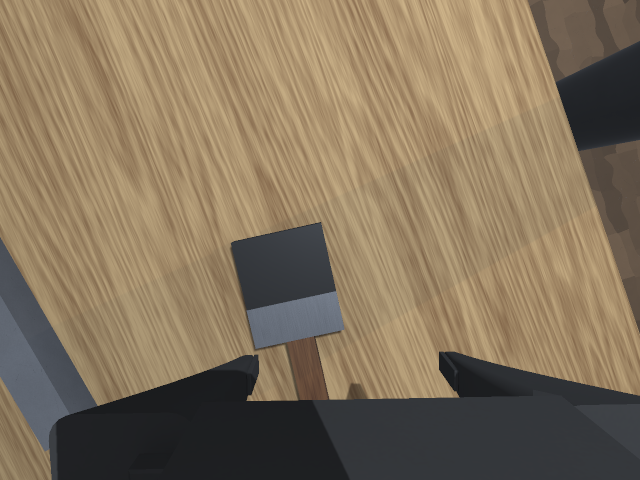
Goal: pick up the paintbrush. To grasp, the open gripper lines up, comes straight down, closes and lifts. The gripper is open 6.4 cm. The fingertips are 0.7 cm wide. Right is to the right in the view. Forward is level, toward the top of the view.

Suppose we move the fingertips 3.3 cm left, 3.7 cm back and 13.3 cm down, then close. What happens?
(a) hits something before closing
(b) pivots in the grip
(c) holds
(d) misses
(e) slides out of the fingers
c
